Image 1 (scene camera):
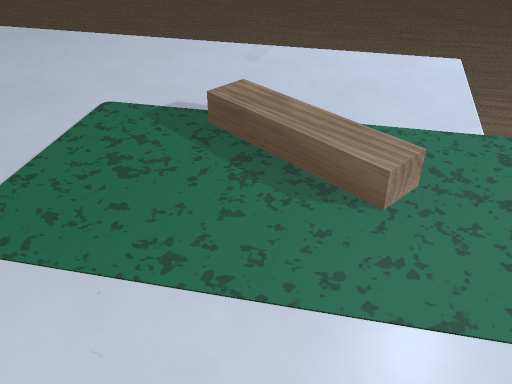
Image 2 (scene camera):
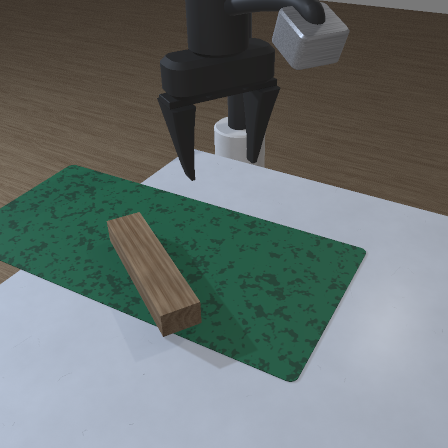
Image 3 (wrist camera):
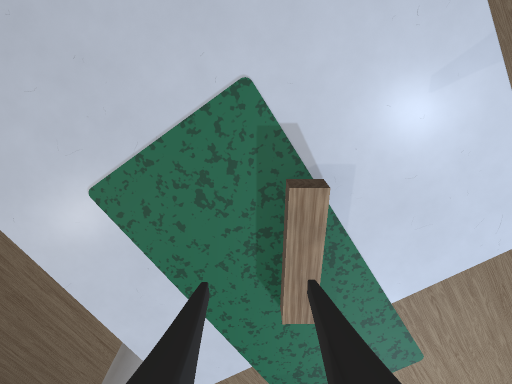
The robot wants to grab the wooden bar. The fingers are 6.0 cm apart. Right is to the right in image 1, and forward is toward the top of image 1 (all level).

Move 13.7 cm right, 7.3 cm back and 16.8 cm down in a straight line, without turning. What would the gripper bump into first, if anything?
The wooden bar
